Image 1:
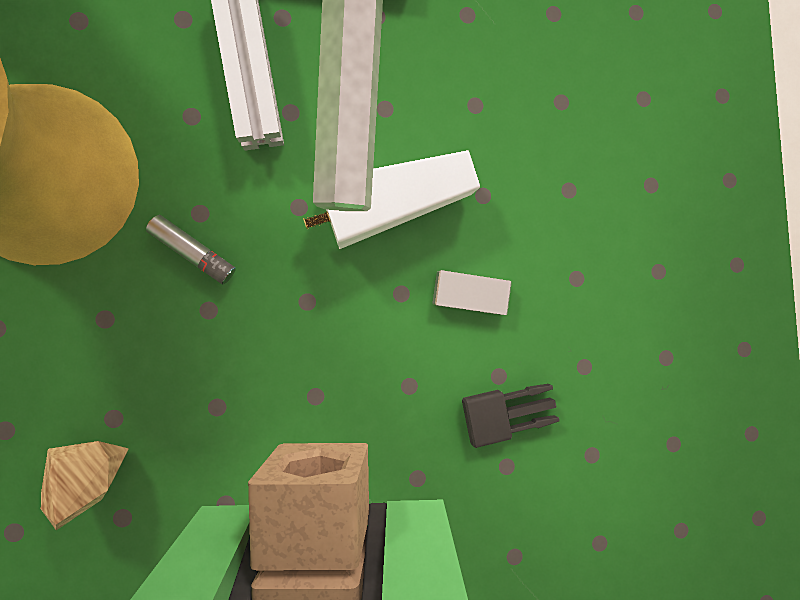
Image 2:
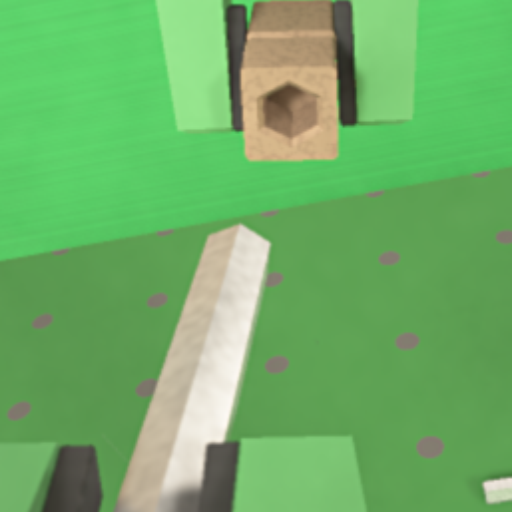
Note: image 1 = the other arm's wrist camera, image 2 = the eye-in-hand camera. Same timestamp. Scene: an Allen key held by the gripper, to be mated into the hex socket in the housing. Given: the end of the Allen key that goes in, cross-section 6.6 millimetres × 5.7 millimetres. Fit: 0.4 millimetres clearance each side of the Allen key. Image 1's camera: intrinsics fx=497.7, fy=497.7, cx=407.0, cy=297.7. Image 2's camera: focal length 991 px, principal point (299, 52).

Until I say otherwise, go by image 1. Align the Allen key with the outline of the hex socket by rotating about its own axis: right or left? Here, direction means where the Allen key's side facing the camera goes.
Right
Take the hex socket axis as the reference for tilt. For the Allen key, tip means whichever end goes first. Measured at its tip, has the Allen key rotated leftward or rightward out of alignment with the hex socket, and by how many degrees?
Leftward, 4°
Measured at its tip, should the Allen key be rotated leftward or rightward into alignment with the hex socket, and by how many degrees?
Rightward, 4°
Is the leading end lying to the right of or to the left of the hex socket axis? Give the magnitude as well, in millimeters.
4 mm right
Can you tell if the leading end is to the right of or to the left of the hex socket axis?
Right
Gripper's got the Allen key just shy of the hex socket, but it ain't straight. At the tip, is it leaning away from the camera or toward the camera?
Away
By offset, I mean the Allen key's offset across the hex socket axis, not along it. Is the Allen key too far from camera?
No
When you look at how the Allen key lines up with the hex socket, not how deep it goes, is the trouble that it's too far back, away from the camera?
No
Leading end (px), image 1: (342, 209)
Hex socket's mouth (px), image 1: (313, 461)
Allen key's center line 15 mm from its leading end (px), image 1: (349, 68)
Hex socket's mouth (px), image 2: (290, 114)
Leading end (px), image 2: (239, 252)
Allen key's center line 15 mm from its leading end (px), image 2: (208, 357)
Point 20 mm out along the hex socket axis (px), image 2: (284, 206)
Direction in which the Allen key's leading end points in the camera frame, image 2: [0.10, -0.37, 0.92]
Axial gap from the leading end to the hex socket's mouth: 28 mm
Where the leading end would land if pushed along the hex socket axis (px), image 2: (256, 112)
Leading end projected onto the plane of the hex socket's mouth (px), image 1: (347, 462)
